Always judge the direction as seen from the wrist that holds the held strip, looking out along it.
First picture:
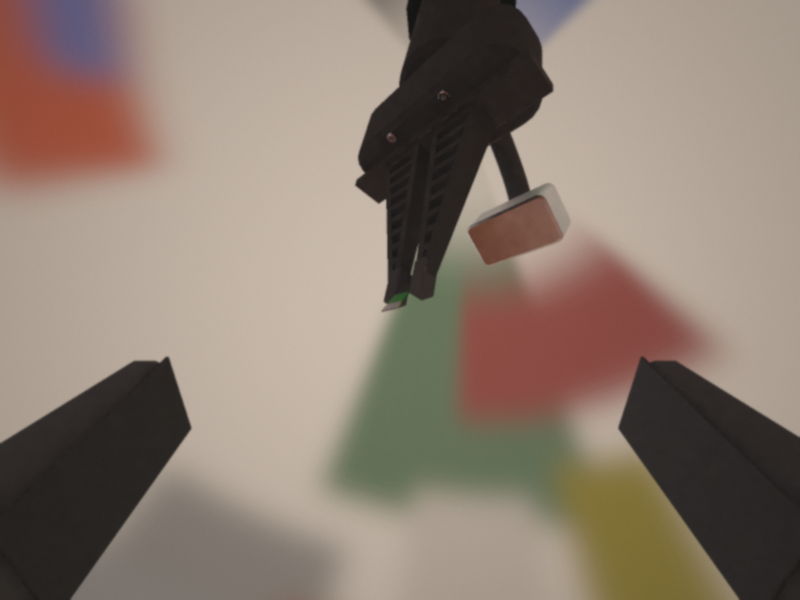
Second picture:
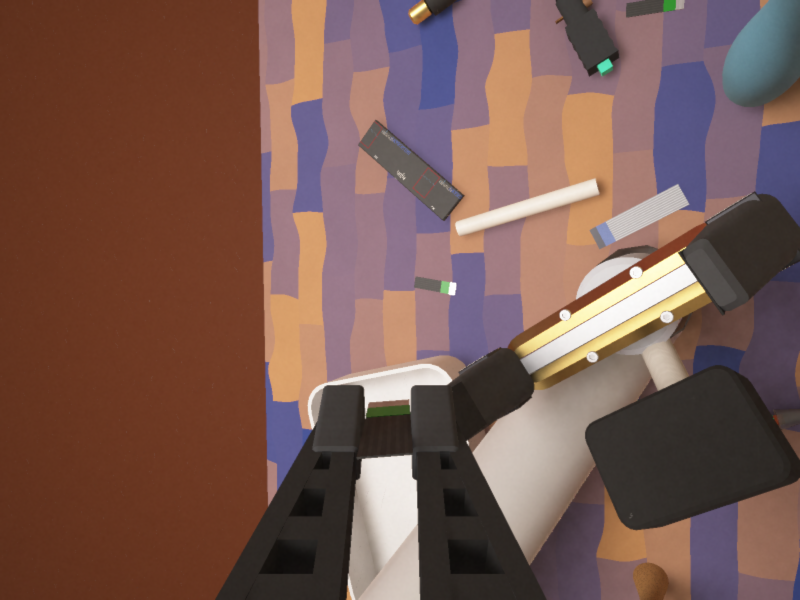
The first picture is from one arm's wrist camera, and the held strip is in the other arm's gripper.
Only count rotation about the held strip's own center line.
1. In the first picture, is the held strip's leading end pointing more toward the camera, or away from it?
Toward

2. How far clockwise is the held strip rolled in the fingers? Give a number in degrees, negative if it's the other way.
-5
